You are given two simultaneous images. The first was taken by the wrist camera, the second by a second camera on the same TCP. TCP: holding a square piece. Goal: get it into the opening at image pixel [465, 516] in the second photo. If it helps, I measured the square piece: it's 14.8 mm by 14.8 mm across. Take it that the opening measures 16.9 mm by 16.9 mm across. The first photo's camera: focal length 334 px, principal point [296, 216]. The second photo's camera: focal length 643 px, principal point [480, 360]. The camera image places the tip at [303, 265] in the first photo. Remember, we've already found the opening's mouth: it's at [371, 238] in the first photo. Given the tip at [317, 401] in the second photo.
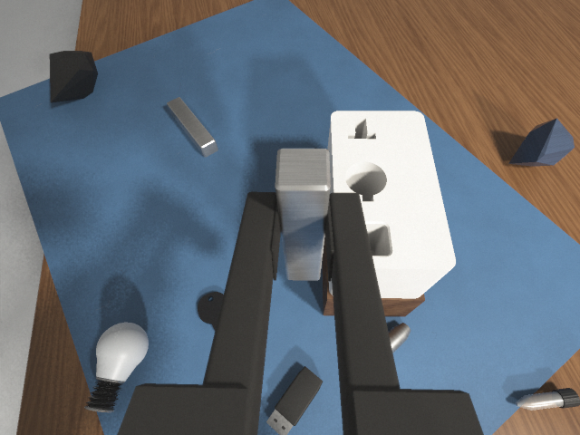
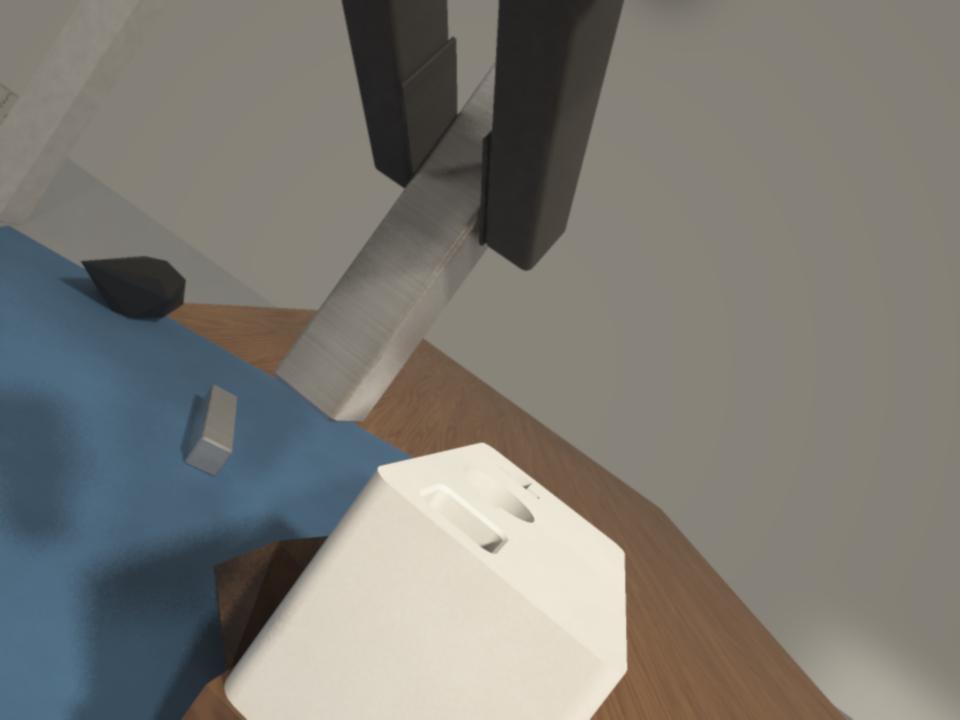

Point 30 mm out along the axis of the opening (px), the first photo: [385, 207]
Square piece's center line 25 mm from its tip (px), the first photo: [303, 240]
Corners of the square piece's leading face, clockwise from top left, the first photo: [289, 252], [317, 252], [317, 279], [288, 278]
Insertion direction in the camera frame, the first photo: [0.01, 0.48, 0.88]
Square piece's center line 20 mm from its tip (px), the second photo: [380, 313]
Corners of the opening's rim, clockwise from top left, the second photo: [419, 495], [443, 484], [506, 535], [490, 553]
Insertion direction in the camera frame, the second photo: [-0.58, 0.81, 0.06]
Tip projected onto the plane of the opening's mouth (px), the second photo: [306, 416]
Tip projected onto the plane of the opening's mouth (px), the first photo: [303, 268]
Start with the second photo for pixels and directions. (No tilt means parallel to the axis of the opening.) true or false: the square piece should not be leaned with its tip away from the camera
false
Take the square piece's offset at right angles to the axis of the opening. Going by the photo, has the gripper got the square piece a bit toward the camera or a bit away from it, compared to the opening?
A bit toward the camera, 7.3 mm.
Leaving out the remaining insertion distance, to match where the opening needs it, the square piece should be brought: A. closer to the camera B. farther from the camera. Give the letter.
B
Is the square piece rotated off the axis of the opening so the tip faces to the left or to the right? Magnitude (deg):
0°
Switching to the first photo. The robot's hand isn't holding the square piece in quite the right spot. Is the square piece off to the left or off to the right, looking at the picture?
It's off to the left.
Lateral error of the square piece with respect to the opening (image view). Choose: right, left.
Left
